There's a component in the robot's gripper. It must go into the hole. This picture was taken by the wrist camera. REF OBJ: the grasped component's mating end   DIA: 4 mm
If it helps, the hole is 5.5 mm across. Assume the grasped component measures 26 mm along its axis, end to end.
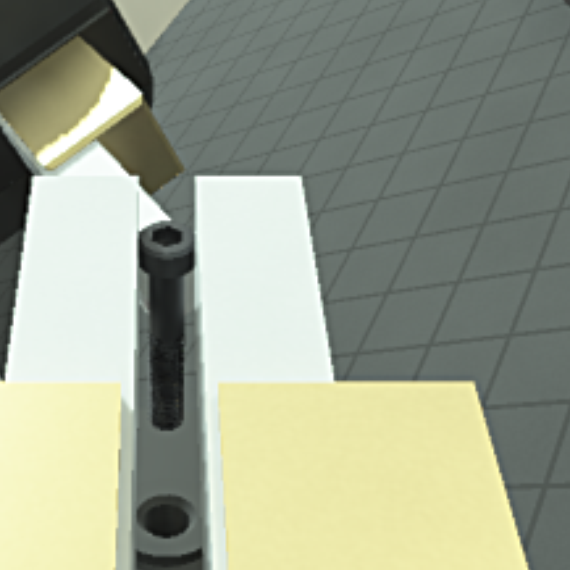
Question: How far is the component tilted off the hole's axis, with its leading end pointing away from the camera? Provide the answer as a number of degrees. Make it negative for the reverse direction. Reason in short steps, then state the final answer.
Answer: If it were straight, the component would be seen about 51° from end-on
It's seen about 44° from end-on
Its rear end leans 51 - 44 = 7° closer to the camera, so its leading end points farther from the camera
Answer: 7
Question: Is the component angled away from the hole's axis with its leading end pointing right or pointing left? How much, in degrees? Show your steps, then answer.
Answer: Leading end at (166, 419)
20 mm back along its center line: (166, 281)
If it were straight, that would be at (166, 267)
The difference has a component of 0.6 px right
At about 9.46 px/mm, that's 0.6 / 9.46 = 0.1 mm
Its rear end leans asin(0.1 / 20) = 0° that way
Answer: 0 degrees
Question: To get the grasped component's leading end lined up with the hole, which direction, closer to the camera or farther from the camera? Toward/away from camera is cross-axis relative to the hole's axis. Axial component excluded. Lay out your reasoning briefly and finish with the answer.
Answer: Leading end at (166, 419), hole at (166, 515)
Gap along the axis ≈ 13.2 mm
Pushed straight in, it lands at (166, 509)
Its miss has a component of 5.8 px farther from the camera
Scale that way ≈ 6.1 px/mm
Offset = 5.8 / 6.1 = 1.0 mm
Answer: closer
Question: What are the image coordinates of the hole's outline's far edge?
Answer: (166, 499)
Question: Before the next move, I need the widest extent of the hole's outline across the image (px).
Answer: 47 px
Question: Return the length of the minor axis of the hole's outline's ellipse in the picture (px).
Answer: 34 px
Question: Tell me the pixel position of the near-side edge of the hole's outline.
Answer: (166, 533)
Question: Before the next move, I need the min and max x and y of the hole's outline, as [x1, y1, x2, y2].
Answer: [142, 499, 190, 532]
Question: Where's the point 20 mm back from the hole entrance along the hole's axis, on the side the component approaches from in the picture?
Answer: (166, 374)
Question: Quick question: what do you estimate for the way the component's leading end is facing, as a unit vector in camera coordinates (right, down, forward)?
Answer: [0.00, 0.86, 0.52]
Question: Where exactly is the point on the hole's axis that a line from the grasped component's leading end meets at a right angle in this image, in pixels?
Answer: (166, 424)
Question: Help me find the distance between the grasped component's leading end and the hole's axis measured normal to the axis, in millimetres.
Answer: 1.0 mm
